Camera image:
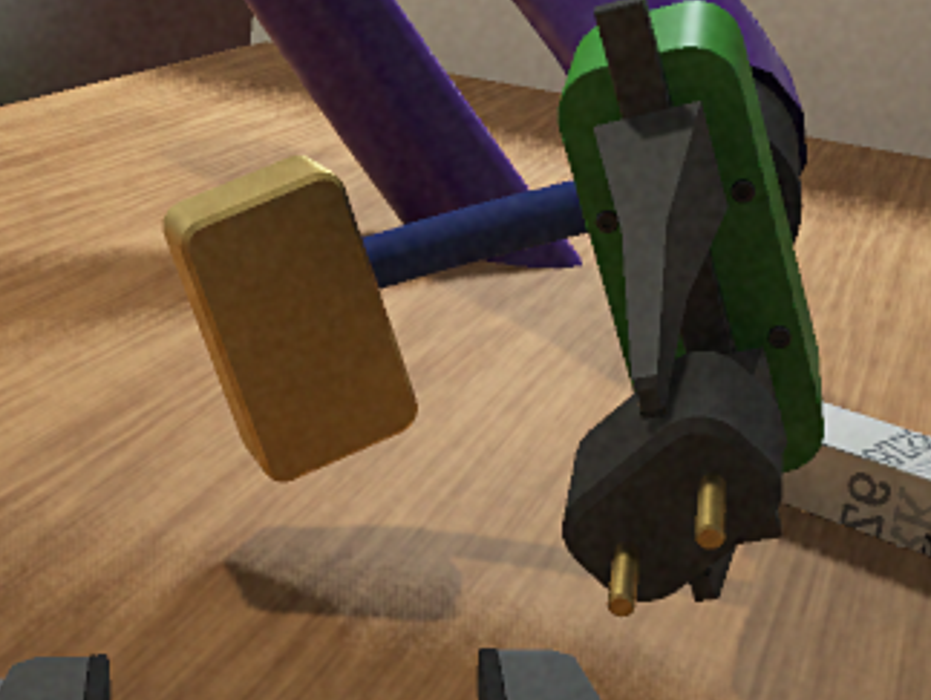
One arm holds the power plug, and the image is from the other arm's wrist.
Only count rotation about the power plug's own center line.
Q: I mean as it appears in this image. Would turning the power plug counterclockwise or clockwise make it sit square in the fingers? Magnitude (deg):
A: Clockwise, 30°

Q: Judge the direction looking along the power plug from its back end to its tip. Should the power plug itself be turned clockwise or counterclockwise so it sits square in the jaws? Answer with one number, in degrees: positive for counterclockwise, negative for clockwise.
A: 30
